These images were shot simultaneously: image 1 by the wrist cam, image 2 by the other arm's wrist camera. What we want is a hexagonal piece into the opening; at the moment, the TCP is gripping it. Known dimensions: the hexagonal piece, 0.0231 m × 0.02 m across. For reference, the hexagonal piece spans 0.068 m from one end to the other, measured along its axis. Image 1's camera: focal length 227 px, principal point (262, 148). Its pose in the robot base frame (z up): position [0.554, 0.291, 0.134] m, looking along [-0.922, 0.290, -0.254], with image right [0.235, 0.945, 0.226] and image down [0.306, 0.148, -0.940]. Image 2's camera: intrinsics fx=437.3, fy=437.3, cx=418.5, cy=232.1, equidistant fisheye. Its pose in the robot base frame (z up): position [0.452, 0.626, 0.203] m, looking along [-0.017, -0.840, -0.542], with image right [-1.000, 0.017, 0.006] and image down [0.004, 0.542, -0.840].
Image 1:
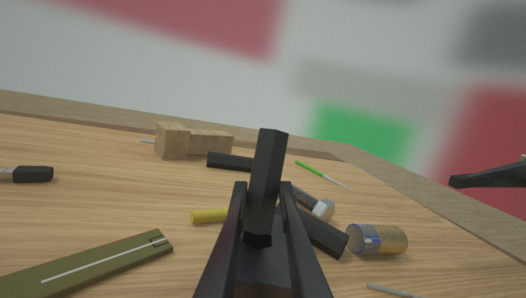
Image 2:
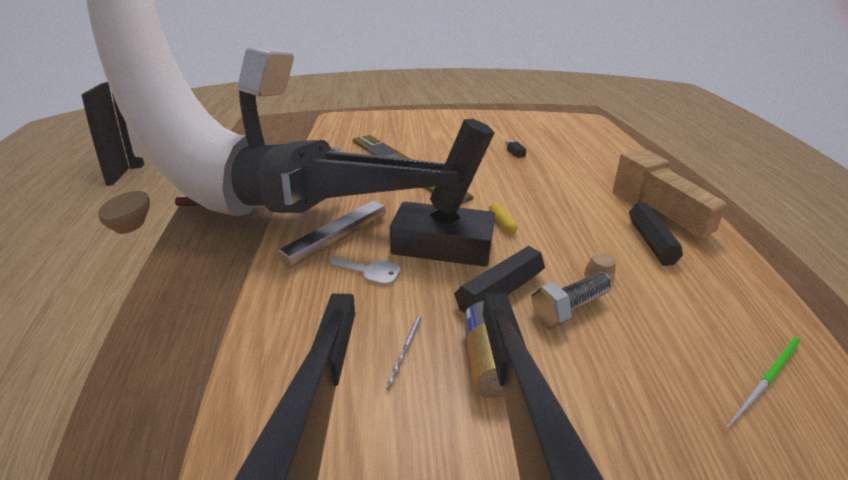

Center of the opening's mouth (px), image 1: (257, 238)
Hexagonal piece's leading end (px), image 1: (255, 229)
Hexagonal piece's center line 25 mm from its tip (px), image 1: (262, 192)
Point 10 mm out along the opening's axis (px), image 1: (260, 225)
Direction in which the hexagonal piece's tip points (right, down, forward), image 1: [-0.18, 0.98, -0.08]
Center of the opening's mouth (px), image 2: (445, 216)
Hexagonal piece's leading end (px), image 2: (443, 204)
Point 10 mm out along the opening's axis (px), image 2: (445, 204)
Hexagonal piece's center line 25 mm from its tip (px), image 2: (456, 177)
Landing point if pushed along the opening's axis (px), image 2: (443, 213)
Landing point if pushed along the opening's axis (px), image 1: (253, 238)
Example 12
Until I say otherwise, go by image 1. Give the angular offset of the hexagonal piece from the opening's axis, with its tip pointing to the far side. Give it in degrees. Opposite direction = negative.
-19
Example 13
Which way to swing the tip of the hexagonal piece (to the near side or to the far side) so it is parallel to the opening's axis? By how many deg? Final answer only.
19° to the far side
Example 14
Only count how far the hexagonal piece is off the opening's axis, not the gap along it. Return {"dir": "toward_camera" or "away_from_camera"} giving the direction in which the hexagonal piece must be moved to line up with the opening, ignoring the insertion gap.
{"dir": "away_from_camera"}
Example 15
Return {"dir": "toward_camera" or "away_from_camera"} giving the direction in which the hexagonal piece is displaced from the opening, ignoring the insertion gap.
{"dir": "toward_camera"}
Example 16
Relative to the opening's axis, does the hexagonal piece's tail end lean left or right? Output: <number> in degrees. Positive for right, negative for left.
-4
